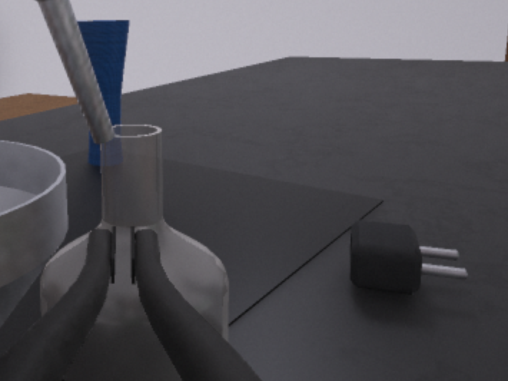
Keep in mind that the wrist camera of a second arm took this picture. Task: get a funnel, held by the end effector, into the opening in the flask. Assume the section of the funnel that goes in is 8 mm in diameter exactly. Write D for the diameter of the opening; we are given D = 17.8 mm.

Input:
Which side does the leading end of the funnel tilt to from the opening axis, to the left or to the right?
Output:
Right
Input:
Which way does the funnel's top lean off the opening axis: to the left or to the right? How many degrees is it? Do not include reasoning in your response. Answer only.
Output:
Left, 17°
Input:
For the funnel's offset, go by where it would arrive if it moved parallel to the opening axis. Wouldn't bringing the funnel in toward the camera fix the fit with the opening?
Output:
No
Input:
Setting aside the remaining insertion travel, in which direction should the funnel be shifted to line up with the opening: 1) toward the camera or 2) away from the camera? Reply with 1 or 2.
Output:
2
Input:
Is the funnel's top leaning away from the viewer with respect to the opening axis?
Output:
No
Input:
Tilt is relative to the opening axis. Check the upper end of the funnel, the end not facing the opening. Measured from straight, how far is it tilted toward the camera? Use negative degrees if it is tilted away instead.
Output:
11°
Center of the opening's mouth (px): [130, 130]
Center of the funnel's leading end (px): [104, 138]
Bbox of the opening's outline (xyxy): [104, 125, 157, 135]
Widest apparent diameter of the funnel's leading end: 22 px
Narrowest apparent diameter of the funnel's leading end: 8 px
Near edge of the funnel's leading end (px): [104, 142]
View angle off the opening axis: 78°
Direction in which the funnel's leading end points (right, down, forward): [0.31, 0.87, 0.38]
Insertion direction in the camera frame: [0.02, 0.98, 0.21]
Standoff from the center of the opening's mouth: 4 mm
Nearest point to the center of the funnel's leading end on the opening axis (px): [130, 119]
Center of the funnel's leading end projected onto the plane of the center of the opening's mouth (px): [104, 150]
